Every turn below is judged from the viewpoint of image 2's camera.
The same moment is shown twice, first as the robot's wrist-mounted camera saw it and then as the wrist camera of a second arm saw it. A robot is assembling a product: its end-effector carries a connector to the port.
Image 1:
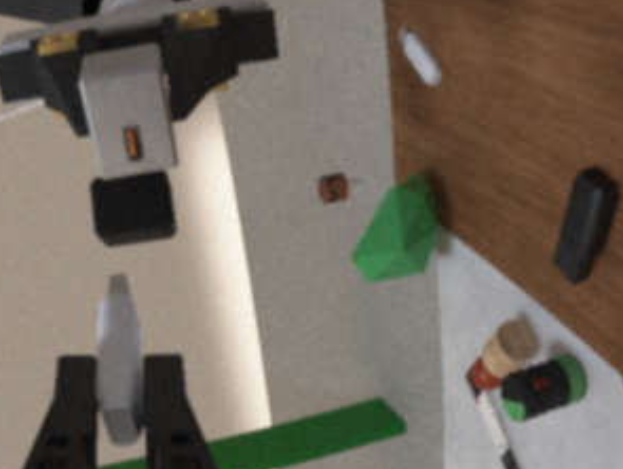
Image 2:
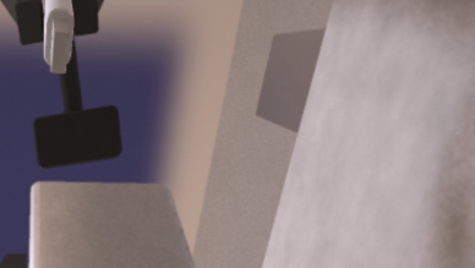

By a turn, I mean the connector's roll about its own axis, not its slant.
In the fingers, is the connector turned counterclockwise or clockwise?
Clockwise
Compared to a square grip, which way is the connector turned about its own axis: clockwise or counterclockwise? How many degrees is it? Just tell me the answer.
11° clockwise
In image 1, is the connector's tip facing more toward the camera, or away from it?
Away
